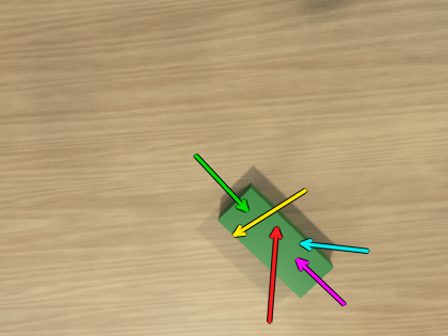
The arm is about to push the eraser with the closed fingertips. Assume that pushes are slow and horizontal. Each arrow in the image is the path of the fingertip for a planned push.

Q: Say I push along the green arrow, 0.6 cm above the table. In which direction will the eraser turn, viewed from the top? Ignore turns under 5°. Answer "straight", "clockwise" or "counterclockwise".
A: straight
